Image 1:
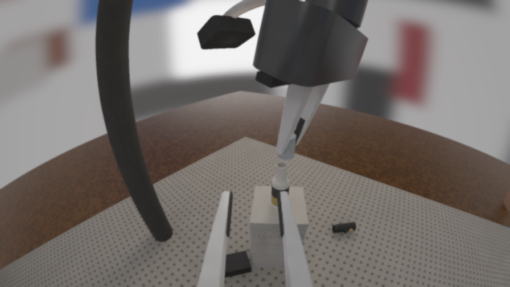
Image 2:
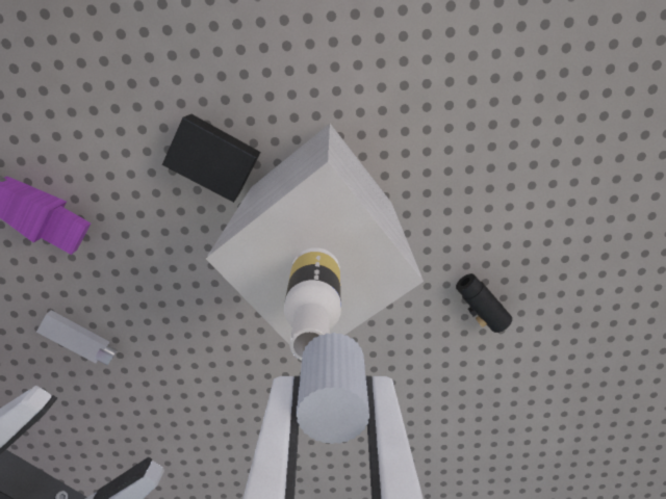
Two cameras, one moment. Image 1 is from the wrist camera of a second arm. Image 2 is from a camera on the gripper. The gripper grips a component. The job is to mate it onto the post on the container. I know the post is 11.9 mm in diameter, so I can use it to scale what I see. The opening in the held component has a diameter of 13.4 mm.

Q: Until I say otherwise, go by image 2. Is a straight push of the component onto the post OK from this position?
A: No. Shift the component 7.0 mm left and 1.1 mm away from the camera. Then guide it straight on.
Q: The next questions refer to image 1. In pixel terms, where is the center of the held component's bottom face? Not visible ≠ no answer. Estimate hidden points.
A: (285, 155)
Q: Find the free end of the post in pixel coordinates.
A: (281, 164)
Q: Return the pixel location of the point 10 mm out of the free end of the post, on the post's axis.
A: (282, 156)
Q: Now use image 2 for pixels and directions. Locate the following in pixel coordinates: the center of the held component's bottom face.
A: (332, 358)
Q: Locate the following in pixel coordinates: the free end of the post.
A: (309, 345)
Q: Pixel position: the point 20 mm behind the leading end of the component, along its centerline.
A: (332, 408)
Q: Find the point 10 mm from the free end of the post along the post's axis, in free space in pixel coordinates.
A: (308, 365)
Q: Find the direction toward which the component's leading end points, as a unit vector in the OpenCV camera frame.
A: [0.00, -0.40, 0.92]
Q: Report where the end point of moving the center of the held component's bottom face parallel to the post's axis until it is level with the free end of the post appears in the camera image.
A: (332, 343)
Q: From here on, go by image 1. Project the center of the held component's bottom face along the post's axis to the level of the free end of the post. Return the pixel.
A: (285, 161)
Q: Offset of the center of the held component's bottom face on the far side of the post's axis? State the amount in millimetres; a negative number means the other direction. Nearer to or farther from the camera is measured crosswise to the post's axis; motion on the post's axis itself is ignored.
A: 6.2
